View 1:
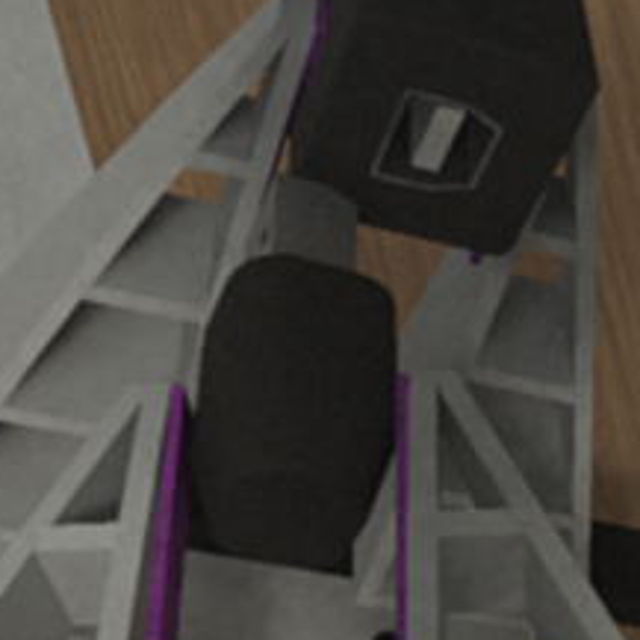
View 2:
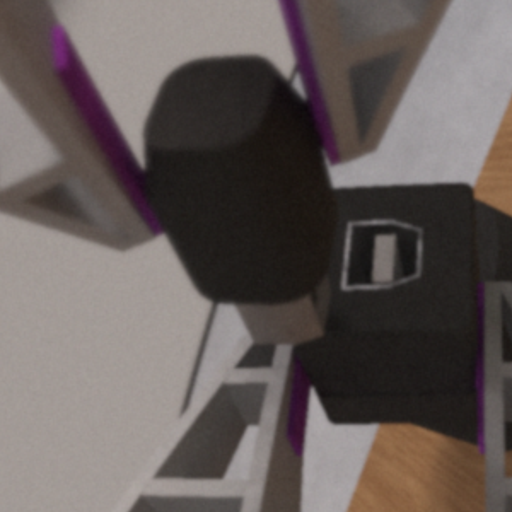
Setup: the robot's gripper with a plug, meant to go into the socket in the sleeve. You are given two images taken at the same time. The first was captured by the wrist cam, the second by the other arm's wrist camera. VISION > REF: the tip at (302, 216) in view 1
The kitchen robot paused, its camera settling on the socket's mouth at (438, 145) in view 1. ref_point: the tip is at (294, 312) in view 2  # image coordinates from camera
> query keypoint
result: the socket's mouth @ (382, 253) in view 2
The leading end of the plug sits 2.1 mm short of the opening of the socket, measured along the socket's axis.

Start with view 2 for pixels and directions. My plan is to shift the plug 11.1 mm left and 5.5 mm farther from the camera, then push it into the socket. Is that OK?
No. That move goes the wrong way. Twist the plug 4° counterclockwise, as seen from its back end. Move the plug 11.1 mm right and 5.5 mm farther from the camera. Then guide it straight in.
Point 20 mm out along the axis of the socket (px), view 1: (447, 324)
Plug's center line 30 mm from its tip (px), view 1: (291, 512)
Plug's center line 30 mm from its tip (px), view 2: (212, 107)
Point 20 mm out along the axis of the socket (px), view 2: (355, 127)
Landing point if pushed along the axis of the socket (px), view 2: (299, 323)
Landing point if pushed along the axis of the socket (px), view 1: (303, 199)
